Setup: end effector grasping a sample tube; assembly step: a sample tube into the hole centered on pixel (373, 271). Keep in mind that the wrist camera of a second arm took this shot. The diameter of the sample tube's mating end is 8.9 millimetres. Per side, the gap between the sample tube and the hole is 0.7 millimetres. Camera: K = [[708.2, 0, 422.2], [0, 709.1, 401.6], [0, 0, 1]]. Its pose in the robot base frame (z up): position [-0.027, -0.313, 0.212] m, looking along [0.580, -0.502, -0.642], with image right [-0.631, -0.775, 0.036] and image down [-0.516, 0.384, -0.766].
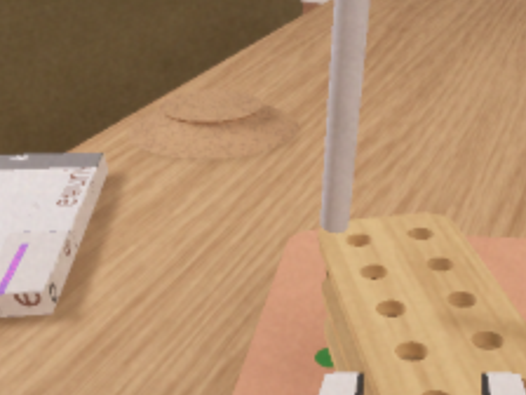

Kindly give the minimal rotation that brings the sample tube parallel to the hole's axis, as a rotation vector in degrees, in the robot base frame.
[-4, 6, 0]
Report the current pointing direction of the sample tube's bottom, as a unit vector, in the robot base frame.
[0.10, 0.07, -0.99]
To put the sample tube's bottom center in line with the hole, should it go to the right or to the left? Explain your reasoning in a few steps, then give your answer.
Bottom at (334, 226), hole at (373, 271)
Gap along the axis ≈ 25.6 mm
Pushed straight in, it lands at (337, 297)
Its miss has a component of 36.9 px to the left
Scale that way ≈ 2.91 px/mm
Offset = 36.9 / 2.91 = 12.7 mm
So: Right
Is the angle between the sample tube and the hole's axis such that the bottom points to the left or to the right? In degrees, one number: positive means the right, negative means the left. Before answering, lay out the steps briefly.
Bottom at (334, 226)
50 mm back along its center line: (347, 57)
If it were straight, that would be at (326, 52)
The difference has a component of 21.6 px to the right
At about 3.79 px/mm, that's 21.6 / 3.79 = 5.7 mm
Its back end leans asin(5.7 / 50) = 7° that way, so its bottom points to the left
So: -7
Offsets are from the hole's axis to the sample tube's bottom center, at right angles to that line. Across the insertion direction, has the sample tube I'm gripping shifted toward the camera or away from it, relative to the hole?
It has shifted toward the camera.
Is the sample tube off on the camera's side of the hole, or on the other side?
the camera's side
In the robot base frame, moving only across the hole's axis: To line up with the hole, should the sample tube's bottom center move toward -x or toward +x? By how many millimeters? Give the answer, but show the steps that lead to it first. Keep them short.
Move to the right ≈ 12.7 mm, along [-0.56, -0.83, 0.00]
Move further from the camera ≈ 16.8 mm, along [0.83, -0.56, 0.00]
x: 12.7 × -0.56 + 16.8 × 0.83 = 6.8 mm
So: +x, 6.8 mm
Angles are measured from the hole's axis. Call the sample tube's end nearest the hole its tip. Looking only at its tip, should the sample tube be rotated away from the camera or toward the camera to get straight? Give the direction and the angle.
Toward the camera, 3°
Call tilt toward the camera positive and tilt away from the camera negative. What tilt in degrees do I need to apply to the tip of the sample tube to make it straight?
+3°
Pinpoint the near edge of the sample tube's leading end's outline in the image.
(334, 233)
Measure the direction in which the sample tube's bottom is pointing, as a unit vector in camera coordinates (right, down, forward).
[-0.15, 0.73, 0.66]
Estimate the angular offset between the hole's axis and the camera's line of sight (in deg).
60°
